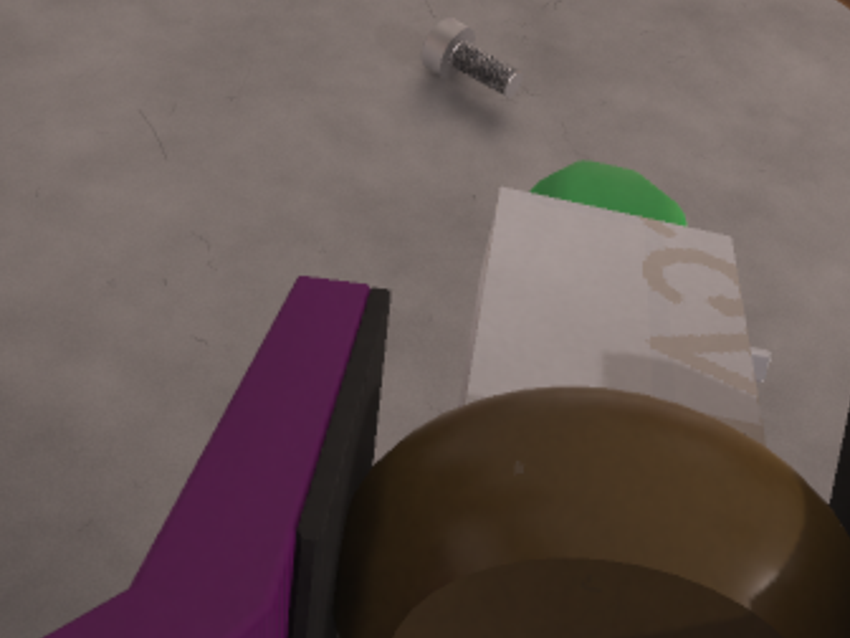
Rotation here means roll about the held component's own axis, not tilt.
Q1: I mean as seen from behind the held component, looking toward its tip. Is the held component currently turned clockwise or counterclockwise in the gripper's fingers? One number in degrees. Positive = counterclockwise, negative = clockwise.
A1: -5
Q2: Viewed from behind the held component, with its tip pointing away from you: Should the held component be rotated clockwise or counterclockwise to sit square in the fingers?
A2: Counterclockwise
